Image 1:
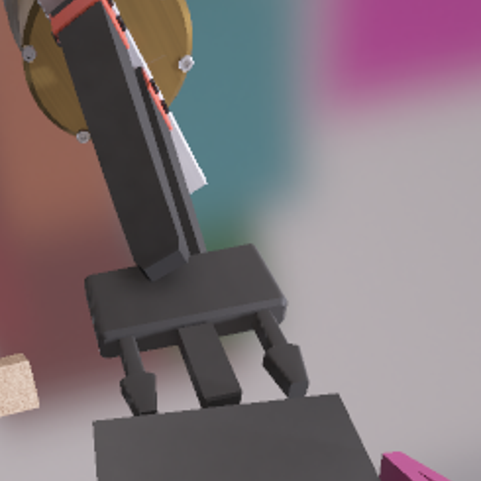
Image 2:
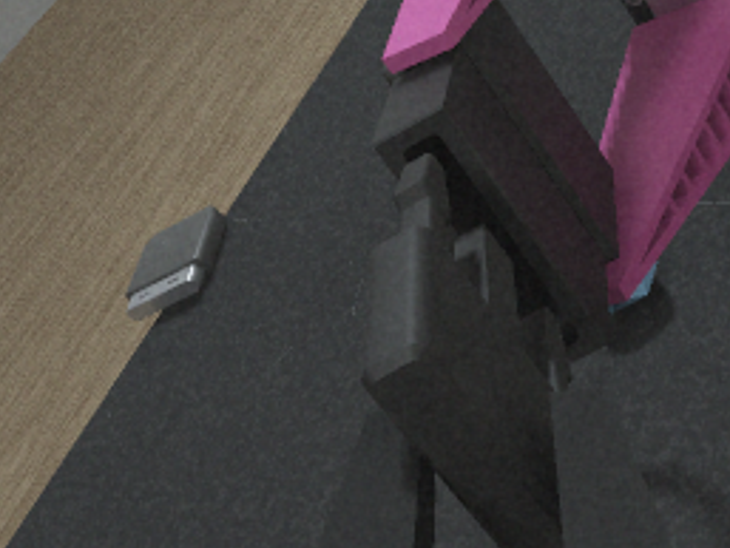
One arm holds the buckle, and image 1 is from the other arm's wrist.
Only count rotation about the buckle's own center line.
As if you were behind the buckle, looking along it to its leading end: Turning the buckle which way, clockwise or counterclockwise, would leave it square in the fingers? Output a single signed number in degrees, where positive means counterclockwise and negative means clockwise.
-26

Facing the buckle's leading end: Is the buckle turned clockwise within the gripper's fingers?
Yes

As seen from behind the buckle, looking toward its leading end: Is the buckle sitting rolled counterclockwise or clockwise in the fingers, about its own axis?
Counterclockwise
